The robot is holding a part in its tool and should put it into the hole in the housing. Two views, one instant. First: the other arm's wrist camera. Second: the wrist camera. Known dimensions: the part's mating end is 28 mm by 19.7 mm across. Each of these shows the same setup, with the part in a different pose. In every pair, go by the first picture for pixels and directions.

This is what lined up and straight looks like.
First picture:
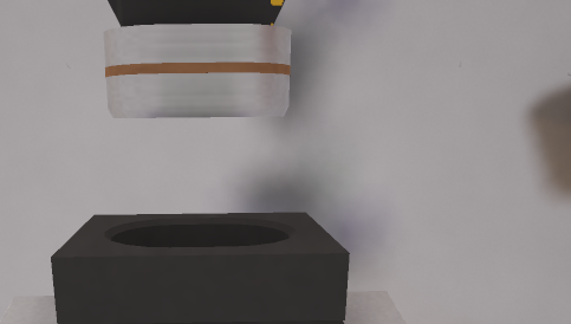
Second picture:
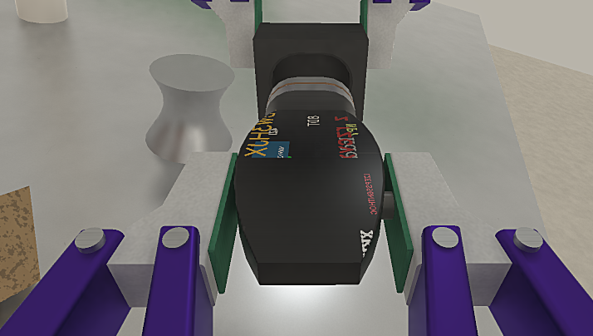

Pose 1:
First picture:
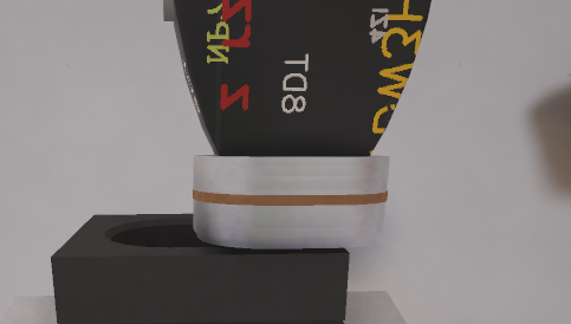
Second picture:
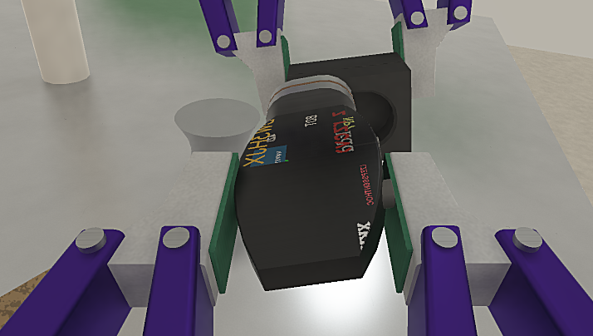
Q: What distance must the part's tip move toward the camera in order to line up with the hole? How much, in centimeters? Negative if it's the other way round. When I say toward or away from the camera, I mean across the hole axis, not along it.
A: -0.82

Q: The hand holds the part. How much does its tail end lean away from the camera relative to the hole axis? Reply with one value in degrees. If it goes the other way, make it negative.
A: 3

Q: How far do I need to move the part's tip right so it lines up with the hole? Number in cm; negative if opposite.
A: -1.37
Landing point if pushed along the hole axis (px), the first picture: (287, 242)
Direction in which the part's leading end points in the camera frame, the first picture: [0.00, 0.97, 0.24]
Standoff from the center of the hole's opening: 0.08 cm

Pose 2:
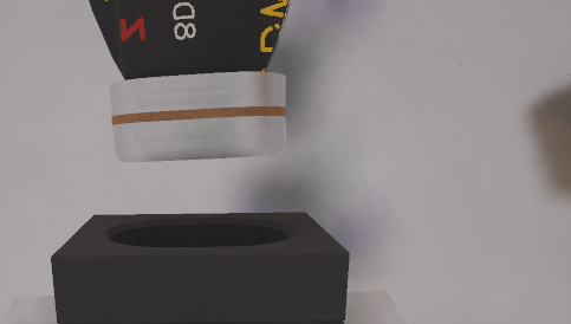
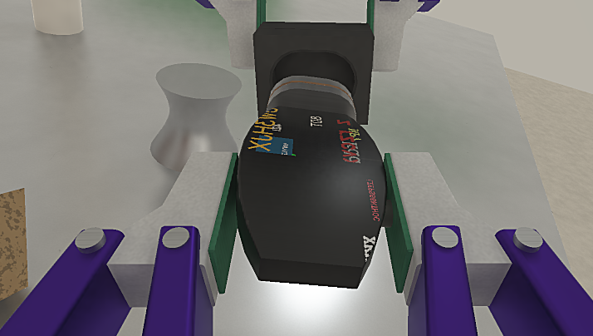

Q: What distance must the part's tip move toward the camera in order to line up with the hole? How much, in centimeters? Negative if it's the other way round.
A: 0.35

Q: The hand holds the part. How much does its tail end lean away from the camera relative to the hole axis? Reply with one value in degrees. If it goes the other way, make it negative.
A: 3

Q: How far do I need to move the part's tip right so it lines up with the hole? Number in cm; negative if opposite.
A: -0.02
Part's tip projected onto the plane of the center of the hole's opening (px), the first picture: (201, 226)
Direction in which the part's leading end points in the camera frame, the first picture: [0.05, 0.97, 0.25]
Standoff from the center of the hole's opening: 1.16 cm

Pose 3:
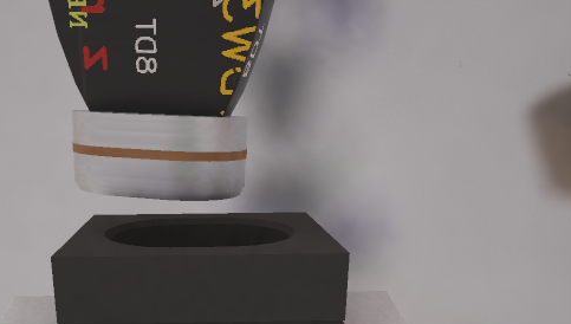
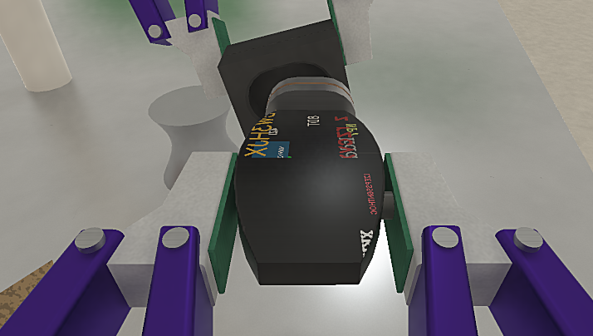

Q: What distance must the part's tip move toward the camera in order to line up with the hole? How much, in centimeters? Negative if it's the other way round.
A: 0.16

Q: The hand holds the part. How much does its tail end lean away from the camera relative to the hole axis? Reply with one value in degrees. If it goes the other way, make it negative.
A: -1

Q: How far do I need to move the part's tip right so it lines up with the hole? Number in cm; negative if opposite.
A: 0.65
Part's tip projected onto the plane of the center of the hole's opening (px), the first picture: (160, 229)
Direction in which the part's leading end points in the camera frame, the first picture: [-0.04, 0.95, 0.31]
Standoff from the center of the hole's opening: 0.67 cm
